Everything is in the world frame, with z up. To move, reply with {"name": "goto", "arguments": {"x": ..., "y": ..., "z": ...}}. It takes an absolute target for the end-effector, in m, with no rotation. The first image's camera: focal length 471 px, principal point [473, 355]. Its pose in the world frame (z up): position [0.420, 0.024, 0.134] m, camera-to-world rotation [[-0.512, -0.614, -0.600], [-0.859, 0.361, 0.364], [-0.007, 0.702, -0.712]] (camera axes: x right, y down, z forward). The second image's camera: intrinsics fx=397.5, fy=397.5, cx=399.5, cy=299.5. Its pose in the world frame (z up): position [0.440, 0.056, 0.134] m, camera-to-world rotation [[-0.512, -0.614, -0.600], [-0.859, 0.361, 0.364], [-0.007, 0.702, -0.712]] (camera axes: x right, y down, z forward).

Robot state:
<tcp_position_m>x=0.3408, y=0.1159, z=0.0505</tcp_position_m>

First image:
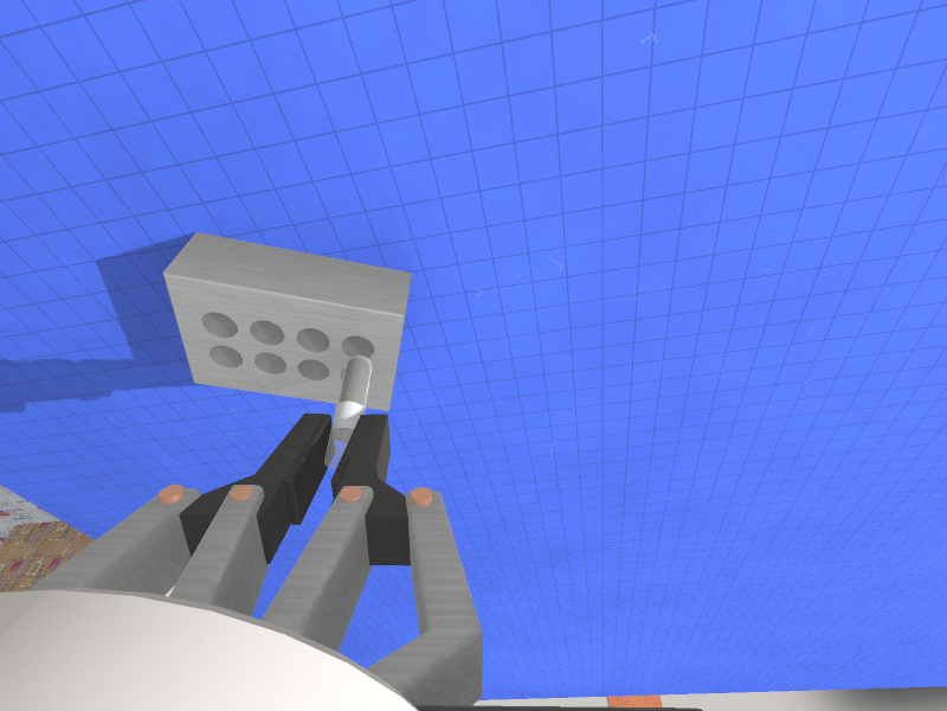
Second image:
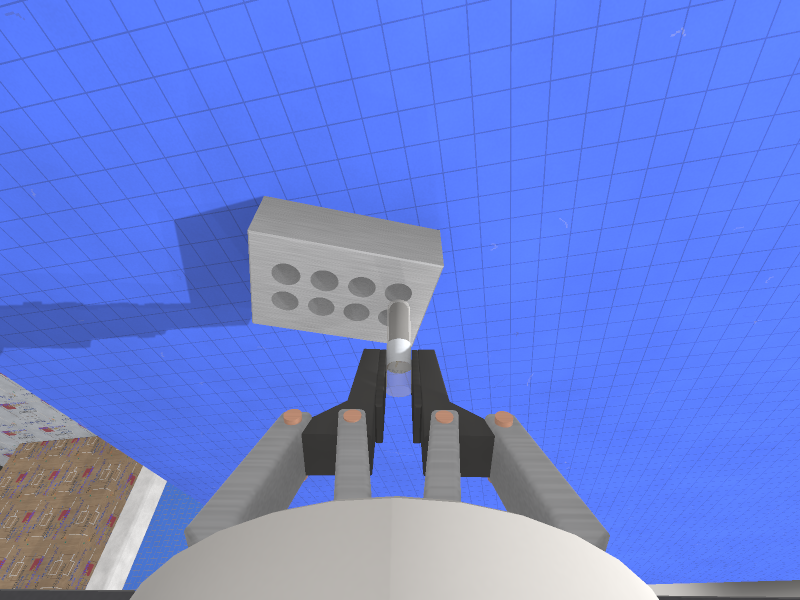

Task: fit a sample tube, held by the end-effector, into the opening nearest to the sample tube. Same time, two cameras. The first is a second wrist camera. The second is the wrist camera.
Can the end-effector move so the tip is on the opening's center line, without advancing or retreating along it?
{"name": "goto", "arguments": {"x": 0.3445, "y": 0.1139, "z": 0.0505}}
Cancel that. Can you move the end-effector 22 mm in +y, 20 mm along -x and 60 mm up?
{"name": "goto", "arguments": {"x": 0.3208, "y": 0.1379, "z": 0.1105}}
